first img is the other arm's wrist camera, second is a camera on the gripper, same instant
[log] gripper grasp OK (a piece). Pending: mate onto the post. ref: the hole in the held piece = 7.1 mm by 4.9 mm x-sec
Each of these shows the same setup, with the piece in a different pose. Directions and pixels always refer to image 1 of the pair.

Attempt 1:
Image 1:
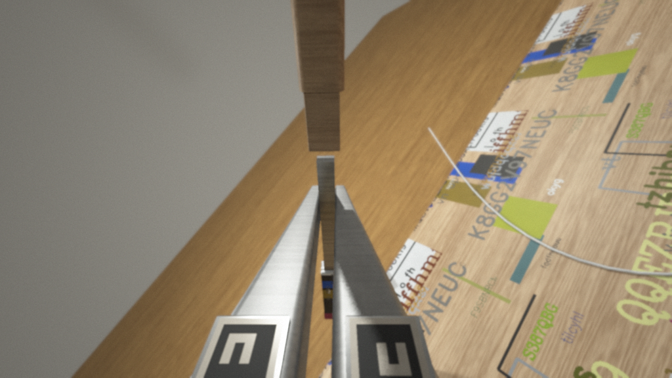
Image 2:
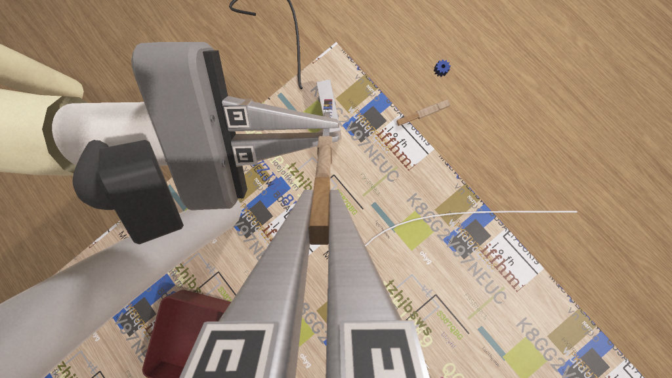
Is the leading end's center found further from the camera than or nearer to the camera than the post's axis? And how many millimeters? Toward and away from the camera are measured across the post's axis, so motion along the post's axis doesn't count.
0 mm

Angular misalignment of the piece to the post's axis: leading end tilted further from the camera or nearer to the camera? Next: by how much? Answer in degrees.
0°

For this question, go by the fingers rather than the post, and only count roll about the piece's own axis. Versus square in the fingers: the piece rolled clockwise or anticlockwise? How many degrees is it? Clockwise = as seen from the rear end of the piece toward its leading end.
0°
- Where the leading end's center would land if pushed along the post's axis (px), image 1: (325, 158)
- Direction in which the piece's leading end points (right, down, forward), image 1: [0.02, 0.80, 0.60]

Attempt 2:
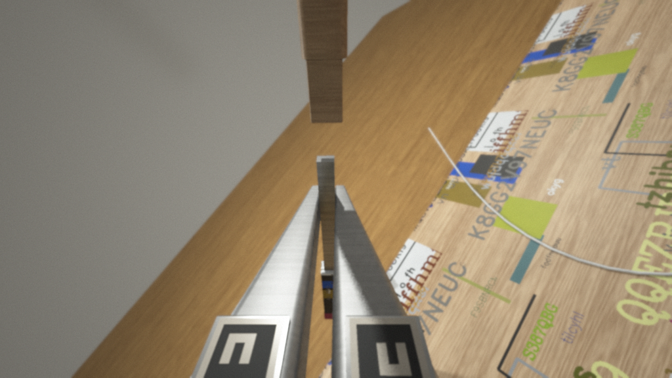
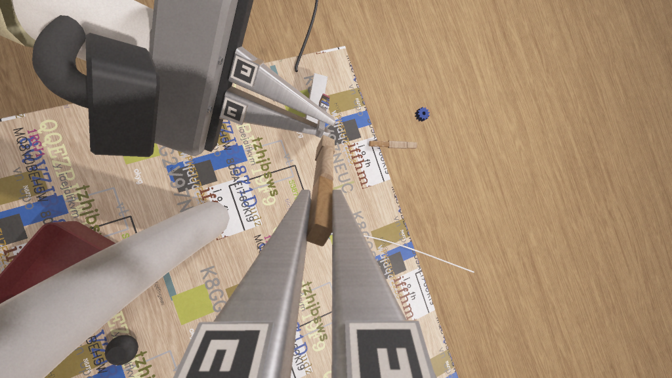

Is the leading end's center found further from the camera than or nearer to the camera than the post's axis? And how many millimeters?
Further, 6 mm

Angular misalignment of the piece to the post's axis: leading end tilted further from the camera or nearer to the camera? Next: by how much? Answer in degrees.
0°

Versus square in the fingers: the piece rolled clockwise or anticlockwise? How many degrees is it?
Clockwise, 26°
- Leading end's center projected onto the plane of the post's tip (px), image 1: (328, 151)
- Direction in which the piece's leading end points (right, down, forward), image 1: [0.02, 0.80, 0.60]

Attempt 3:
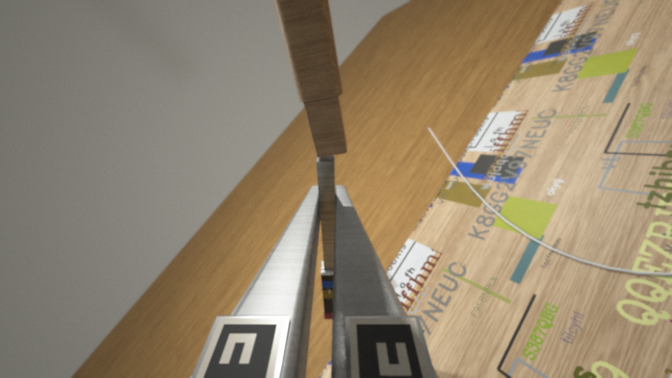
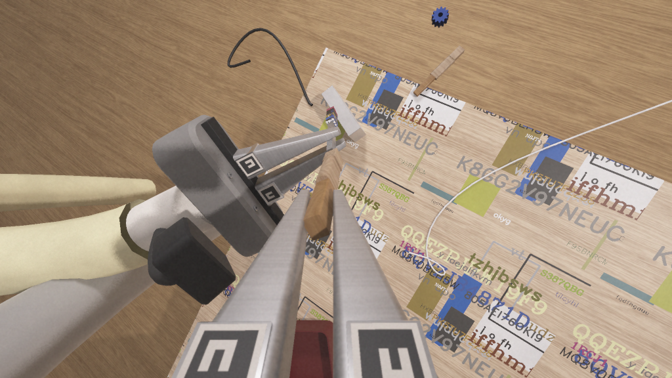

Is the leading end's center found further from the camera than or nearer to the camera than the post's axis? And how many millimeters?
Further, 1 mm

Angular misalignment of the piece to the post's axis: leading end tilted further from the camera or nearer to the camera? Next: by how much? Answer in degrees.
0°

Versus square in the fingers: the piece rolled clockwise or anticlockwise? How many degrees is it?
Anticlockwise, 25°
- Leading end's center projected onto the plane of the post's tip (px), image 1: (332, 156)
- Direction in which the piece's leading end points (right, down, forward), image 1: [0.17, 0.79, 0.59]
